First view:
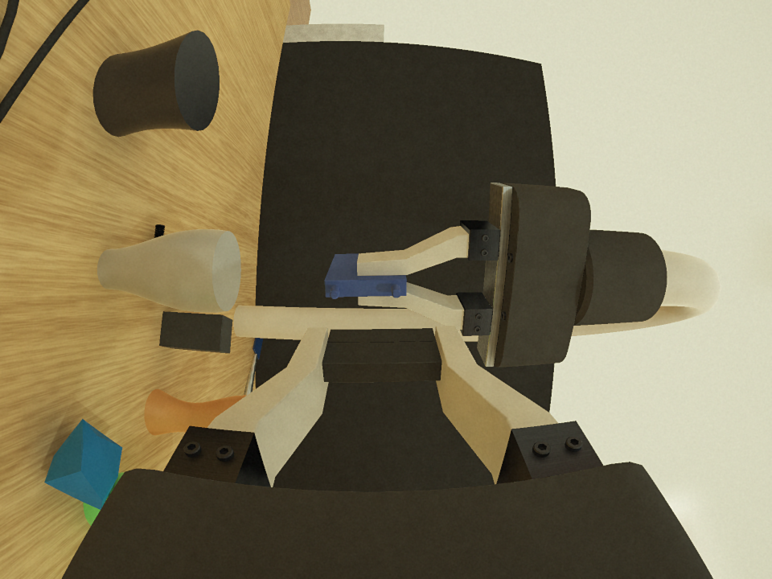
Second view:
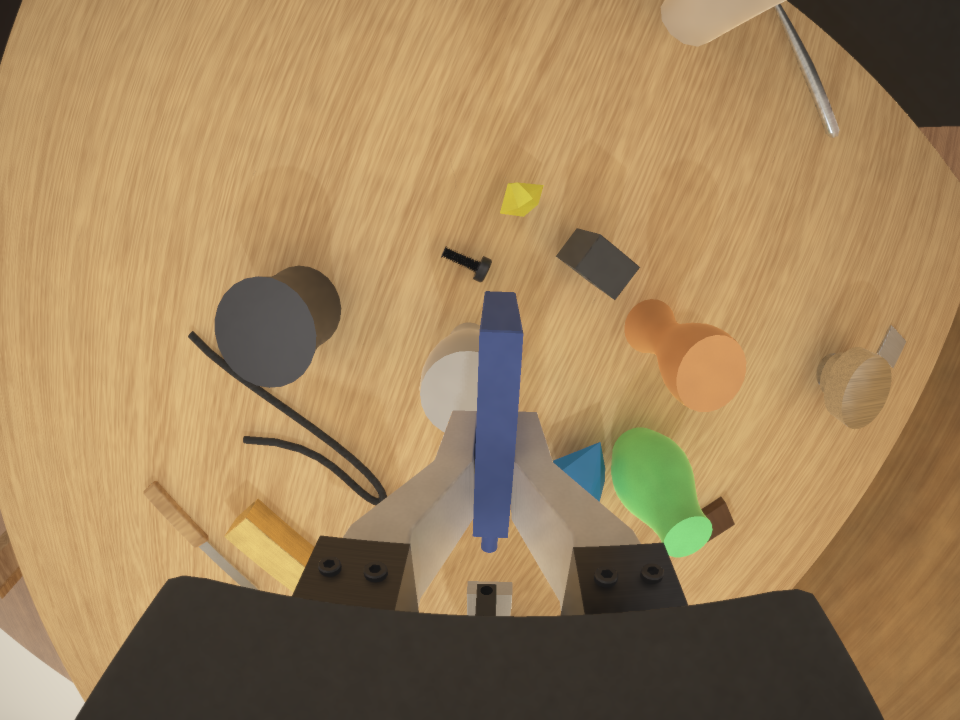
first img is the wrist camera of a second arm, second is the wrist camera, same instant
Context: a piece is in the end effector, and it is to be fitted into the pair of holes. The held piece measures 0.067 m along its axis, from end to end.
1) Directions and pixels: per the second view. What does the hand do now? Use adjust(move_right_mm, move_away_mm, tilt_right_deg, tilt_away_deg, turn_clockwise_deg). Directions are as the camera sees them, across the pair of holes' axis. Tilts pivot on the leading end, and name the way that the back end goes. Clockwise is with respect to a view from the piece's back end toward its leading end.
adjust(-0.7, -8.0, -1, -1, 0)
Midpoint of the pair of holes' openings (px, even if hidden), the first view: [381, 337]
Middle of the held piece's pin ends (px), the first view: [365, 294]
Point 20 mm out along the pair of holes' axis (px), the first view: [381, 315]
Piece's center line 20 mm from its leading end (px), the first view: [366, 282]
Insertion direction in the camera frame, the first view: [0.01, 0.36, -0.93]
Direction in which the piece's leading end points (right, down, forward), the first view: [0.02, 0.34, -0.94]
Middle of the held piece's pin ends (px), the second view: [490, 515]
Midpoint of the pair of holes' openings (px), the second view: [485, 621]
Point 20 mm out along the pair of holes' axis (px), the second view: [486, 587]
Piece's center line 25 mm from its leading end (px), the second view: [493, 449]
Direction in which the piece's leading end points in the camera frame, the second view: [-0.03, 0.94, 0.34]
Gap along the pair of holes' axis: 46 mm
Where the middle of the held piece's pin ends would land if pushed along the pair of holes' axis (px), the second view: [487, 605]
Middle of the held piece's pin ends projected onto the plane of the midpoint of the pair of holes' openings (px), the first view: [361, 338]
